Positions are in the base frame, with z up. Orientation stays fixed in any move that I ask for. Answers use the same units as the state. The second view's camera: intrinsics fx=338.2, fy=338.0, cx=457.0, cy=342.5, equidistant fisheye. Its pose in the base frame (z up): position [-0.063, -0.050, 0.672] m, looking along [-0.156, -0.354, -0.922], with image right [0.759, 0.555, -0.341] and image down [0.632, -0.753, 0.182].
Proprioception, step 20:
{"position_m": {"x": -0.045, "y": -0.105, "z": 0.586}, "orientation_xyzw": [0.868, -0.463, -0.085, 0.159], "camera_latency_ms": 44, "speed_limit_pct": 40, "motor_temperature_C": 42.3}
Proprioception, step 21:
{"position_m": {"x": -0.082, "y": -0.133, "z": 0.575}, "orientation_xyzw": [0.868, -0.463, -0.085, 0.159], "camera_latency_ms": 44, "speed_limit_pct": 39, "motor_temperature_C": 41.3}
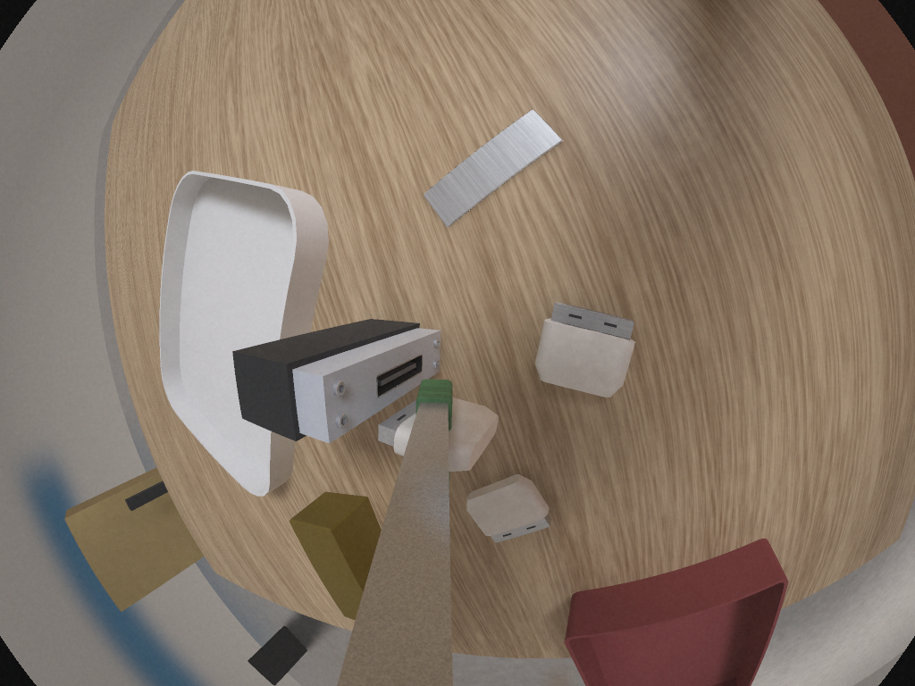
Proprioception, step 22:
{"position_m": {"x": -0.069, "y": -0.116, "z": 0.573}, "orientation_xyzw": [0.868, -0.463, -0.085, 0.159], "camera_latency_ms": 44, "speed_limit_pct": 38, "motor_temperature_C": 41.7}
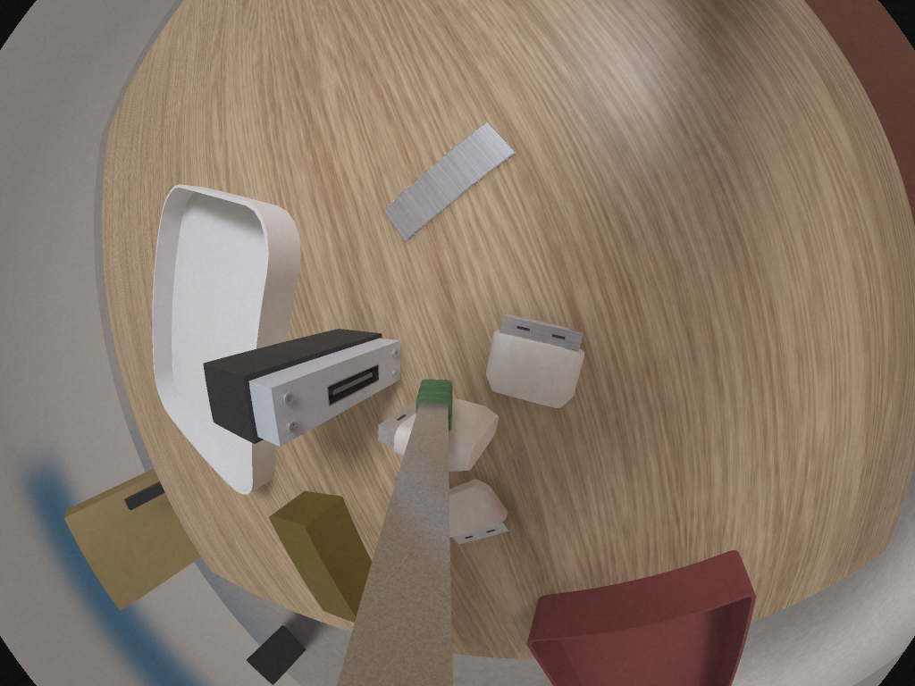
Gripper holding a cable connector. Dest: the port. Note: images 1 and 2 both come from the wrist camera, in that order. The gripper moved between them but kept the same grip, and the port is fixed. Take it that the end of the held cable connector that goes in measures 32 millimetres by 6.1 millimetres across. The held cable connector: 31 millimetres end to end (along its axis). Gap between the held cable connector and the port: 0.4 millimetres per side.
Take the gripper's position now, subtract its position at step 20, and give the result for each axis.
{"x": -0.024, "y": -0.011, "z": -0.013}
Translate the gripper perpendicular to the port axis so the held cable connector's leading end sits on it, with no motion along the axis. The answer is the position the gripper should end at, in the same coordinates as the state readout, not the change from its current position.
{"x": -0.074, "y": -0.109, "z": 0.572}
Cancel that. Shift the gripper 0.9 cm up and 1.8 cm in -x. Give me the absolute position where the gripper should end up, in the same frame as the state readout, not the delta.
{"x": -0.087, "y": -0.116, "z": 0.582}
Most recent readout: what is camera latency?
44 ms
